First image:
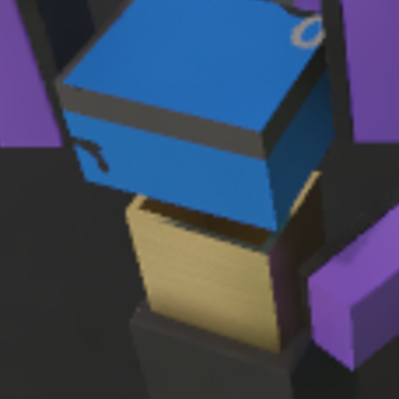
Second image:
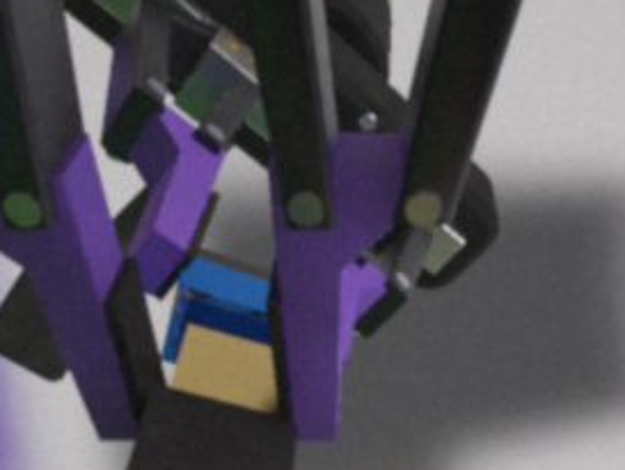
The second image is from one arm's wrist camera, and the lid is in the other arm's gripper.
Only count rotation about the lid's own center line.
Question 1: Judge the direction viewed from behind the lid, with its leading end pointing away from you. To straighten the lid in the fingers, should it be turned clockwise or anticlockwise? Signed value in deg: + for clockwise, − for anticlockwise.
-20
